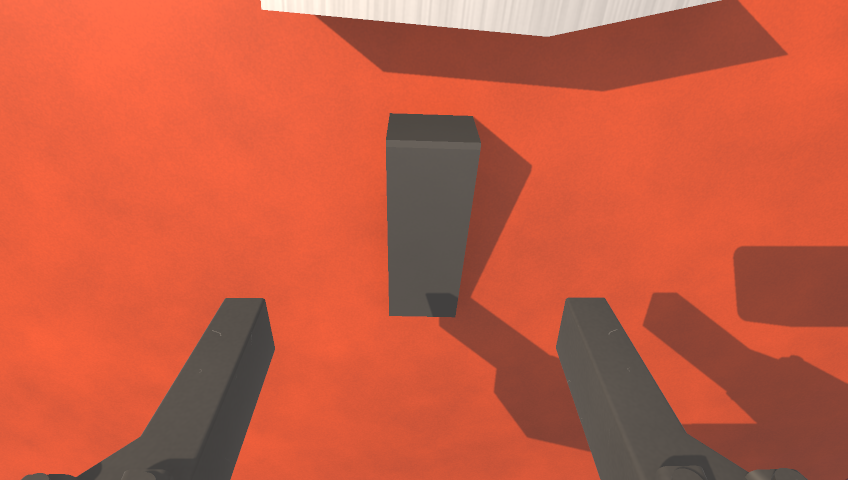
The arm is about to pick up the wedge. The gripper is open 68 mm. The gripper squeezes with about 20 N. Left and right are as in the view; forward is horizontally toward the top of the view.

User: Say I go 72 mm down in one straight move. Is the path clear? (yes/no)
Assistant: no
